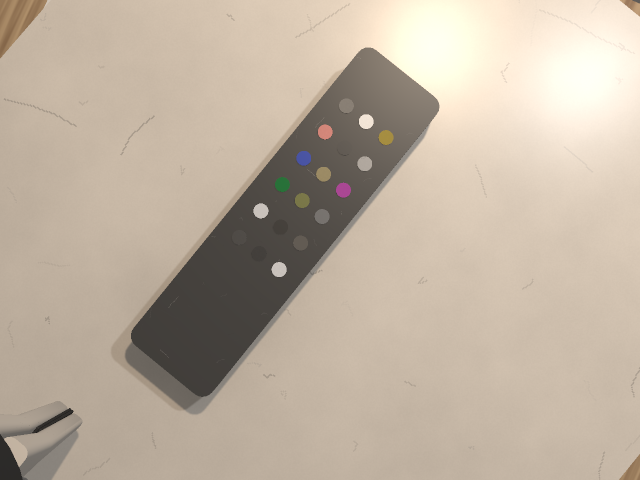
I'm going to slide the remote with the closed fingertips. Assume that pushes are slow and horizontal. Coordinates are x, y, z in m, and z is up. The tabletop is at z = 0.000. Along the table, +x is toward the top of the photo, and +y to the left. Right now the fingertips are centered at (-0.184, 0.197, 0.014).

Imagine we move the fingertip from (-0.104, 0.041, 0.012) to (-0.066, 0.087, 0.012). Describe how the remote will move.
It slides, and turns counterclockwise by about 25° (seen from above).
